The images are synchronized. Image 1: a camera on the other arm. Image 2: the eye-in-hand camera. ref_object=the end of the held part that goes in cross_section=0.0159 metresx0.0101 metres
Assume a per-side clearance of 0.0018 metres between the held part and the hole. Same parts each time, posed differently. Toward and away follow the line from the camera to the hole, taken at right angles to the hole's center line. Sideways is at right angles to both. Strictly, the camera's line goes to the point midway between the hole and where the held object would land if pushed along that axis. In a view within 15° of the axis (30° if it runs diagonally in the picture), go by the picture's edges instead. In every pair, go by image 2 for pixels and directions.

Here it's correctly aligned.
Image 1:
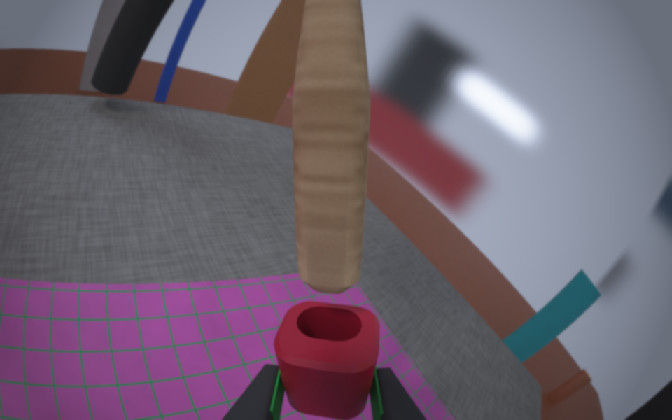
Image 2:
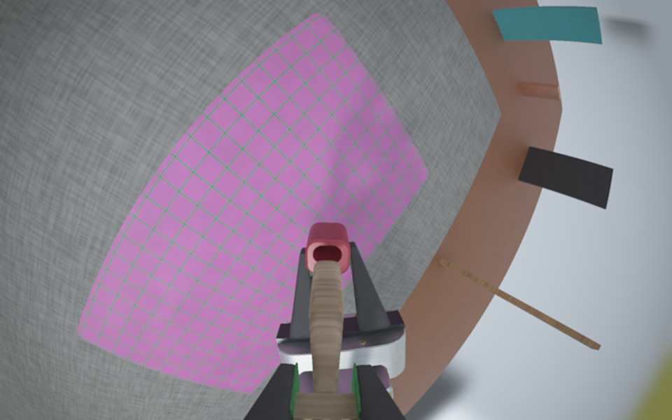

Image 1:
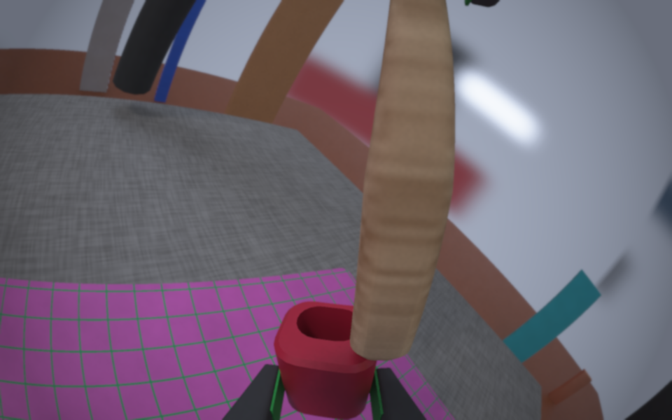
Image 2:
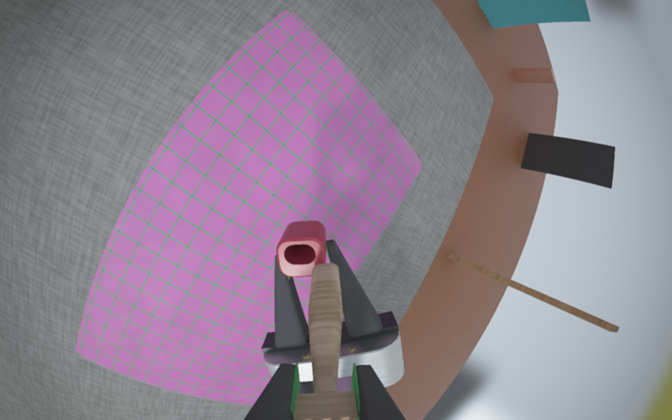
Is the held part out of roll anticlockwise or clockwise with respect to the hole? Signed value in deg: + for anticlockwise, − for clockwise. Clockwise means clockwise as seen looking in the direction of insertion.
3
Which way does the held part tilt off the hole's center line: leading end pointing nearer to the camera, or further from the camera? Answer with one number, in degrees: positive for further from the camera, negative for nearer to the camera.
0
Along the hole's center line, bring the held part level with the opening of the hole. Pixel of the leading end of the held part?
(325, 267)

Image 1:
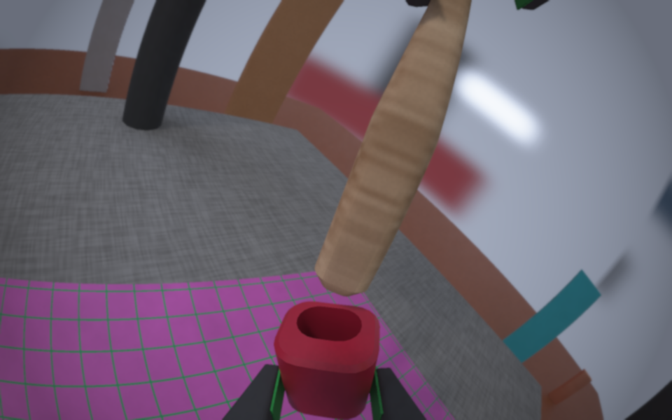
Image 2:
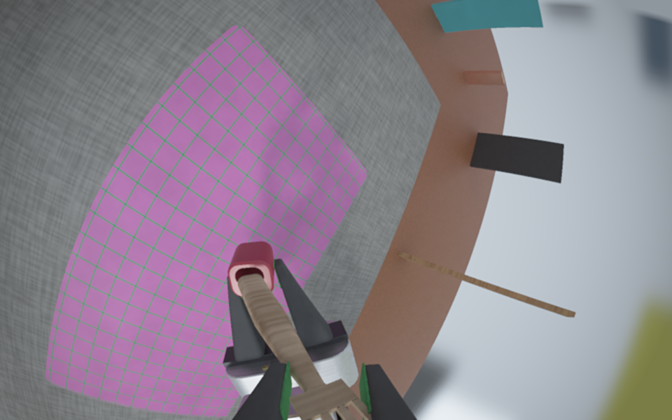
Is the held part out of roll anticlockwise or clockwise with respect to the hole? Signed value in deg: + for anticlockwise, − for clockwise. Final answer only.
-4
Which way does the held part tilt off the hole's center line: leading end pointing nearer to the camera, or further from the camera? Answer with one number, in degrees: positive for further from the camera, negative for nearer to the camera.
8
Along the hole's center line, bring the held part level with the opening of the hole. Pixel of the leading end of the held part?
(250, 271)

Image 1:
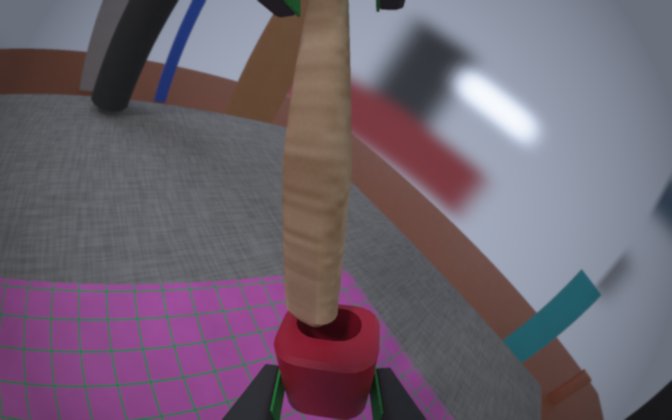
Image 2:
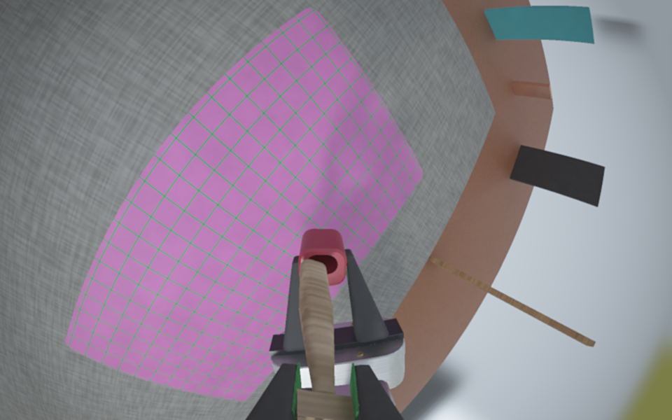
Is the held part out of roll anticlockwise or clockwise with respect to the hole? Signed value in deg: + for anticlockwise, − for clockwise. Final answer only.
-20
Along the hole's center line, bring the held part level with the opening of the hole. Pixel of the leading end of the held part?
(312, 264)

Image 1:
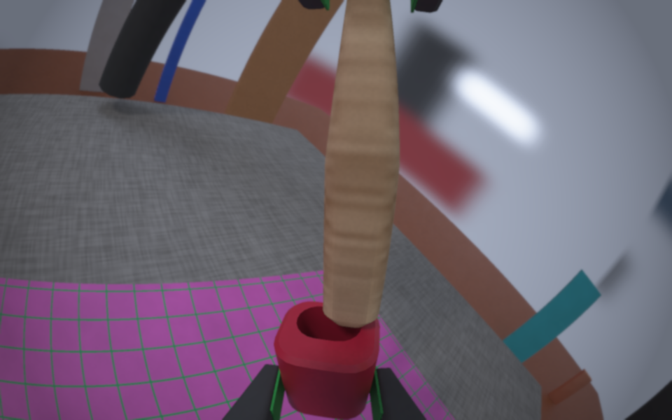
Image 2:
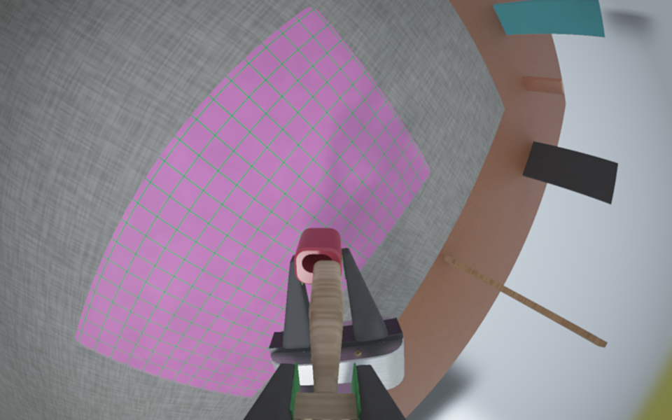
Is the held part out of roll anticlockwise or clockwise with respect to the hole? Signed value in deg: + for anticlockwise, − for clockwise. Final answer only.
-1
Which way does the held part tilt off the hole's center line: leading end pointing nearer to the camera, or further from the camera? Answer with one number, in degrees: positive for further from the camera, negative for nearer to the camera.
1
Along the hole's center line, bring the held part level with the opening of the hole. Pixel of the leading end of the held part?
(327, 263)

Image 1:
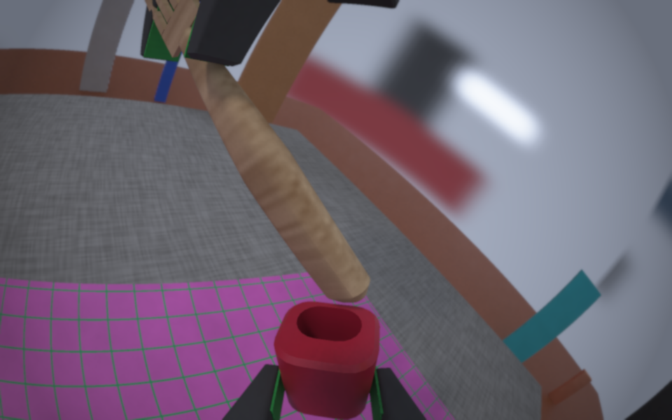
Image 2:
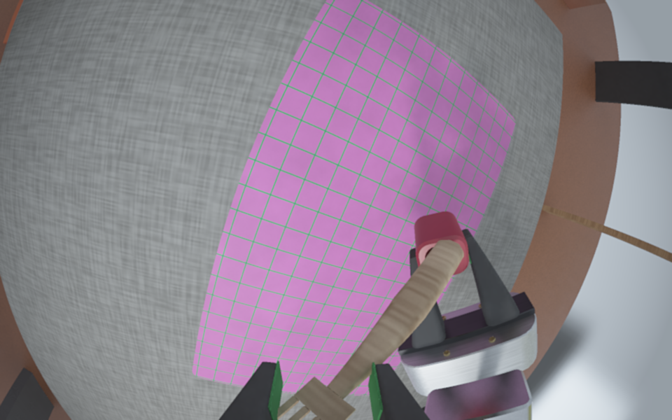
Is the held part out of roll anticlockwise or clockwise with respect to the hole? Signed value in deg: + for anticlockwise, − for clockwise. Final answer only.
-20
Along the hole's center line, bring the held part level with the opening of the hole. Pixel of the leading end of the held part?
(451, 241)
